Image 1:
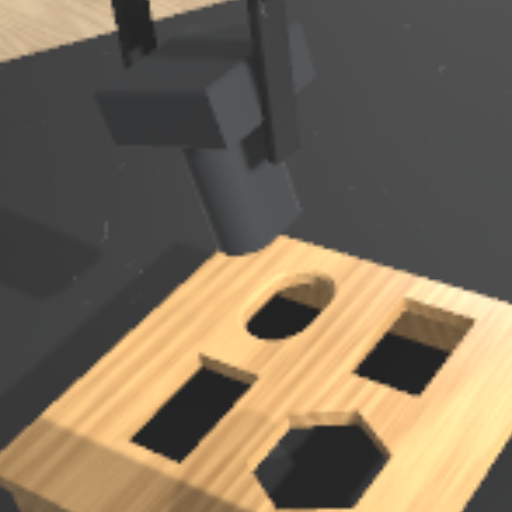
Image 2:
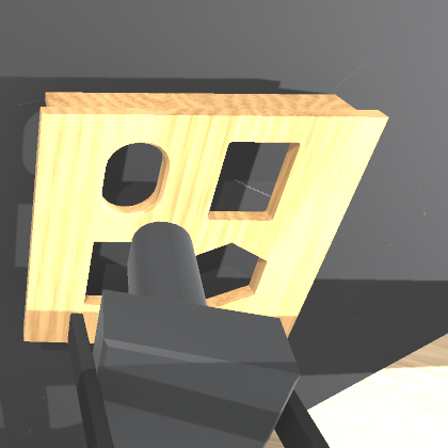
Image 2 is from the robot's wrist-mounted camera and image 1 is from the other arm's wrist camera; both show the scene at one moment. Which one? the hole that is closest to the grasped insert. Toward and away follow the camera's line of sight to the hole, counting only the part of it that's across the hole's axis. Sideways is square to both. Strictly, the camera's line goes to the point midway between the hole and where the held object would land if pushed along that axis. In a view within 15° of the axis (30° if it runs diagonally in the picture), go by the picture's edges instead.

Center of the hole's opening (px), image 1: [287, 303]
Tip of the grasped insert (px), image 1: [260, 228]
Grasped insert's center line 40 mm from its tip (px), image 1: [208, 89]
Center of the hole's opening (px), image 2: [133, 181]
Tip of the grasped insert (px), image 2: [158, 256]
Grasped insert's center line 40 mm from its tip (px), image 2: [175, 377]
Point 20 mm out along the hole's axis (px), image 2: [150, 218]
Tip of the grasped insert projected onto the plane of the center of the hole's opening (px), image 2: [132, 194]
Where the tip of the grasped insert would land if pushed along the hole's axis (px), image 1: [277, 315]

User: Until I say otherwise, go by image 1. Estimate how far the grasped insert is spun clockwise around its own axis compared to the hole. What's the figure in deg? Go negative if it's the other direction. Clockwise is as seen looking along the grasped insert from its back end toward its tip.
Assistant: 0

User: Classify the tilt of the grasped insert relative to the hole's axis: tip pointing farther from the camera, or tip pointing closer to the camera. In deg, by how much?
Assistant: Closer, 8 deg

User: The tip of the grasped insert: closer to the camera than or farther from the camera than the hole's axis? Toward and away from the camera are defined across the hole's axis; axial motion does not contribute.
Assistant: Closer

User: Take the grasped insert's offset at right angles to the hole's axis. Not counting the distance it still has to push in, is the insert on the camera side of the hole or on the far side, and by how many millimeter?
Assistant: On the camera side, 4 mm.

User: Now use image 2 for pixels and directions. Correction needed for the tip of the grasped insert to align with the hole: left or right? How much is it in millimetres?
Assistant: Right, 2 mm

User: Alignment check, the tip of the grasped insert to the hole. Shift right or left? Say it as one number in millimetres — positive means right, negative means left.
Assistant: 2

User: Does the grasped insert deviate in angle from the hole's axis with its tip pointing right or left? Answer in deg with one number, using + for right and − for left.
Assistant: 10

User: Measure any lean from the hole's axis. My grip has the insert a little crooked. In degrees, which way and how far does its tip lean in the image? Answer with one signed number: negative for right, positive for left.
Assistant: -10°
